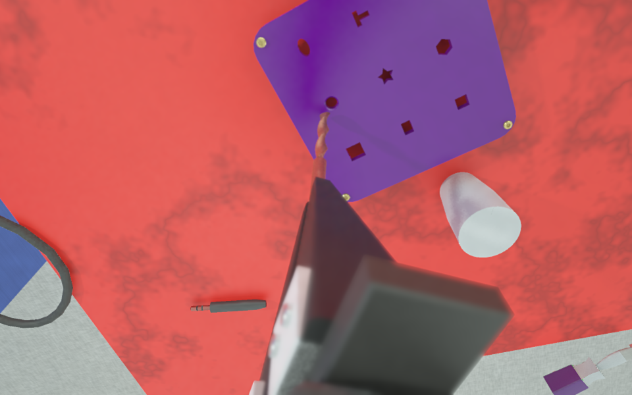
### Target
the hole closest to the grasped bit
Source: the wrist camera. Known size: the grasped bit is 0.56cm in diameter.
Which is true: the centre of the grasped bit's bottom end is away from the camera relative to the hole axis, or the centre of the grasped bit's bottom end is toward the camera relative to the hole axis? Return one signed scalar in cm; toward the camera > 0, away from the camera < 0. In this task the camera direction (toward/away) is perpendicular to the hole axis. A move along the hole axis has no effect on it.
-0.37

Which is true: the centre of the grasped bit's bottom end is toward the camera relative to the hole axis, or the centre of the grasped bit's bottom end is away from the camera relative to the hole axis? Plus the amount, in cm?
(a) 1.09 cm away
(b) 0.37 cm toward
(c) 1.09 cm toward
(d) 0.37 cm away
d

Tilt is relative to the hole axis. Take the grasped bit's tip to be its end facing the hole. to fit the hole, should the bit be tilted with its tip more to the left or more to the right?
left

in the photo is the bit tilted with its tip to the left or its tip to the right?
right

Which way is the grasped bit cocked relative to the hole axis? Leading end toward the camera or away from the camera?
Toward

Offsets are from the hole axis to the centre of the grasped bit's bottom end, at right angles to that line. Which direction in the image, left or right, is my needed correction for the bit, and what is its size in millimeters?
Right, 4.1 mm

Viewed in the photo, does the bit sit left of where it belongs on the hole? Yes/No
Yes
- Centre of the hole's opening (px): (331, 103)
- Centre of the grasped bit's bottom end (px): (324, 114)
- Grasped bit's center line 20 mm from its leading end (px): (322, 139)
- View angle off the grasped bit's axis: 34.0°
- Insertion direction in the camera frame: [-0.04, -0.49, 0.87]
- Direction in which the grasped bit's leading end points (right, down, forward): [0.06, -0.71, 0.70]
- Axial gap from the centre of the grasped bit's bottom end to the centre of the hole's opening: 0.39 cm
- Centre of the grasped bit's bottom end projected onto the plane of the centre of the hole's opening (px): (324, 112)
